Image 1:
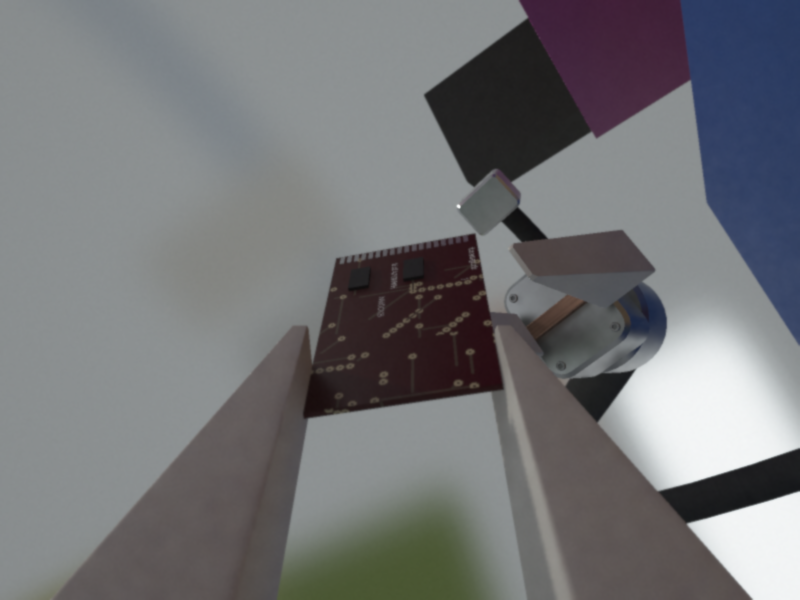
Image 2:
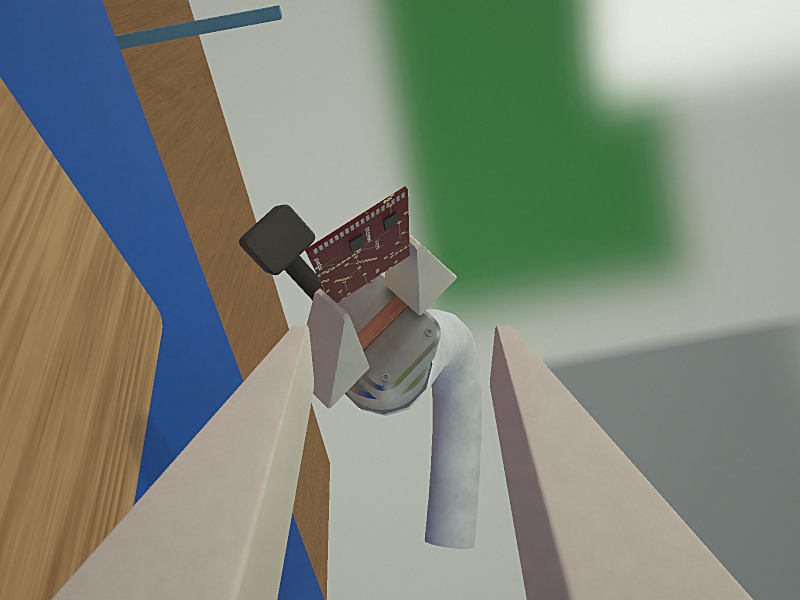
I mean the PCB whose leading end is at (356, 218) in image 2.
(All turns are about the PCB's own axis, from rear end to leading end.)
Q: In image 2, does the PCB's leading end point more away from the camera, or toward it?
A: Toward
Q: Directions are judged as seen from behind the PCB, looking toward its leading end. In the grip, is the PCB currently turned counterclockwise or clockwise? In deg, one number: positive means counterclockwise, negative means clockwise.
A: 12.1
